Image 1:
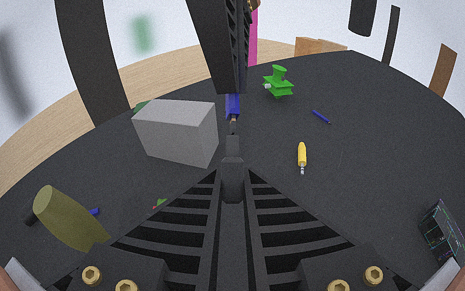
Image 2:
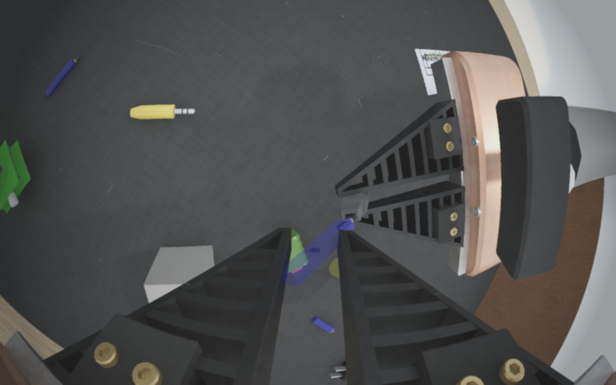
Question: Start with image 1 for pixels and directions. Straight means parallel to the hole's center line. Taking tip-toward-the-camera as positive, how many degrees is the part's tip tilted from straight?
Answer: 17 degrees

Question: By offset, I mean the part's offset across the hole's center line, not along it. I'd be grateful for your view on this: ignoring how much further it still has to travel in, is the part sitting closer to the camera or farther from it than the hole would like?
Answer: closer

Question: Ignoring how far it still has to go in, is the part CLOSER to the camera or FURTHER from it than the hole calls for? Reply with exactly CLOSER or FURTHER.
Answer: CLOSER
